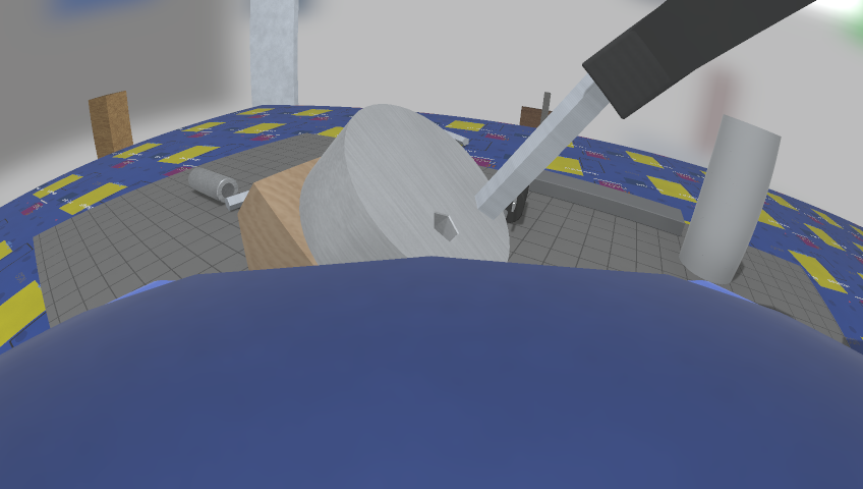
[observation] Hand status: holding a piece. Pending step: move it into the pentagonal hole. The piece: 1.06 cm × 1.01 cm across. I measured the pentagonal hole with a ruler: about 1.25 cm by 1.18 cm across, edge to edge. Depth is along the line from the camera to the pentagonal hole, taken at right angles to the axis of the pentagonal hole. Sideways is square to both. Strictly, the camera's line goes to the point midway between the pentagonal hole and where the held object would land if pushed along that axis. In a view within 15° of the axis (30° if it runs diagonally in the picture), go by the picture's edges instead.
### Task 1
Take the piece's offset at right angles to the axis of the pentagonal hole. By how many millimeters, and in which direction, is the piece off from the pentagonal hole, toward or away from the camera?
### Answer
2.7 mm toward the camera
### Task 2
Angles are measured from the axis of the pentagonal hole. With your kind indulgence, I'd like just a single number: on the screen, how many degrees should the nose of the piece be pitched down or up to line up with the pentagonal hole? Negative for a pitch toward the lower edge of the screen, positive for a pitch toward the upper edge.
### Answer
+9.9°
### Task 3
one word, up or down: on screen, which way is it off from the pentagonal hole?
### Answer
down
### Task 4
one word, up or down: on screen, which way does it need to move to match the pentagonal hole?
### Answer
up
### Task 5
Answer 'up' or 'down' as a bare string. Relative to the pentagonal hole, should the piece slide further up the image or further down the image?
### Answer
up
